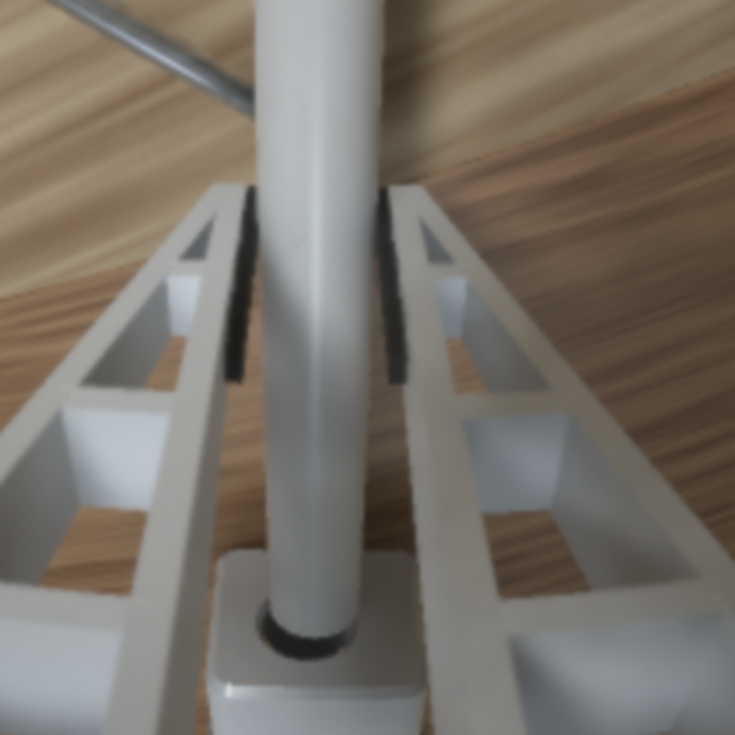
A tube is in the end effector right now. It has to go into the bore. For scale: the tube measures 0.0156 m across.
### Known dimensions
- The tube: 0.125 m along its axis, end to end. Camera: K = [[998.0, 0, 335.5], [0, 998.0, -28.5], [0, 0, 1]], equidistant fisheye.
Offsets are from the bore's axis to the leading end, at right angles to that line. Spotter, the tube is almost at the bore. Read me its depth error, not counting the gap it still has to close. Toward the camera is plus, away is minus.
-1.6 mm

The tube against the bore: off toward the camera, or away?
away

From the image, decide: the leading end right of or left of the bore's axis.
Right

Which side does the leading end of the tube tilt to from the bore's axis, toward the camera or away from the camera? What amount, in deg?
0 degrees

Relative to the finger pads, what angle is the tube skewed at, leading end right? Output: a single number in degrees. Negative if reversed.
0

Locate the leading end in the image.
(314, 604)

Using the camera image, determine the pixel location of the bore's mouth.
(306, 622)

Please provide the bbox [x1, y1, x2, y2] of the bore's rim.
[262, 589, 351, 656]

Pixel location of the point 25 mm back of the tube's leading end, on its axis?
(315, 514)

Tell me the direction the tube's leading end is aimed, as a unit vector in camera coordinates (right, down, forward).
[-0.02, 0.96, 0.28]

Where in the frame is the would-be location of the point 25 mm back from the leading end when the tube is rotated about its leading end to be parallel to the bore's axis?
(315, 514)

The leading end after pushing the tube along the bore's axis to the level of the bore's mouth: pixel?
(314, 615)

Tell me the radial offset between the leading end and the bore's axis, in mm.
2.1 mm
